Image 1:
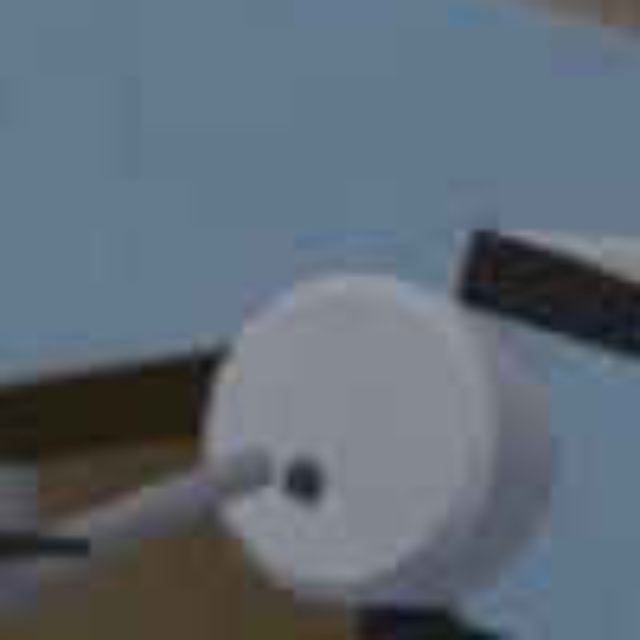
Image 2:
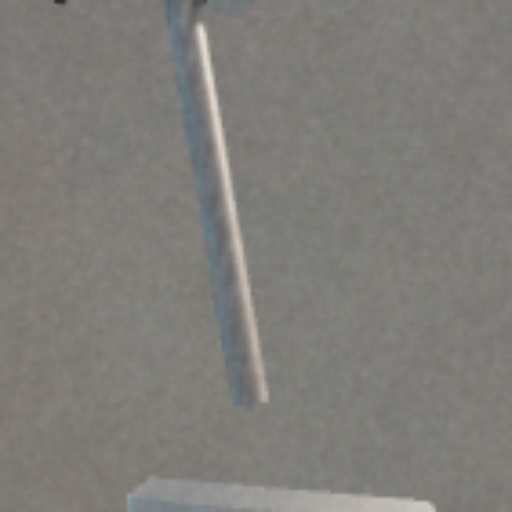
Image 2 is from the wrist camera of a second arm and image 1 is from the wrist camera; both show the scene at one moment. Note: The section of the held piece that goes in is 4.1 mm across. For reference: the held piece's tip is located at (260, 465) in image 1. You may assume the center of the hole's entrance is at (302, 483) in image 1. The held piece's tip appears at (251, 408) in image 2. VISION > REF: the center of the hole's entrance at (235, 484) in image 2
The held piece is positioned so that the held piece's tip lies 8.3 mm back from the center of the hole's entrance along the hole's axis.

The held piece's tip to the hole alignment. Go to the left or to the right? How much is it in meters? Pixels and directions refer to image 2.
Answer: 0.0010 m left
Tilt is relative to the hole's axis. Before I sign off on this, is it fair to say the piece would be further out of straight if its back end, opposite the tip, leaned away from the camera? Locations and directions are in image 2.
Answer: No
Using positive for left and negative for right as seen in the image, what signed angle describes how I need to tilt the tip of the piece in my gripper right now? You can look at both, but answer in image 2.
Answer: 15°
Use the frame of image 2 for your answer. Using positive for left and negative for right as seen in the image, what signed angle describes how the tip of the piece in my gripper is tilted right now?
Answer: -15°
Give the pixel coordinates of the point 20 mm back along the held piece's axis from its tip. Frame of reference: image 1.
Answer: (153, 511)
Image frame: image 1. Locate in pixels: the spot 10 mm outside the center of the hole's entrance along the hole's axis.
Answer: (252, 475)
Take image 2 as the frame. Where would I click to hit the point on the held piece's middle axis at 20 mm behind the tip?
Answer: (220, 225)
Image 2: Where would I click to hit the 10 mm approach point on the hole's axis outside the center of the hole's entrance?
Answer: (243, 390)
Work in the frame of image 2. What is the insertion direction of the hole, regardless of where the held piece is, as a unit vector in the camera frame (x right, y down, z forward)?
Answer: [-0.08, 0.99, -0.15]
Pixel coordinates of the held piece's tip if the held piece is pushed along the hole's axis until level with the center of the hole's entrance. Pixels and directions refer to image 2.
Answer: (244, 485)
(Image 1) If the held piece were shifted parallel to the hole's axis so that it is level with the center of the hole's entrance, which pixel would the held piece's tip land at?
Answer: (301, 472)
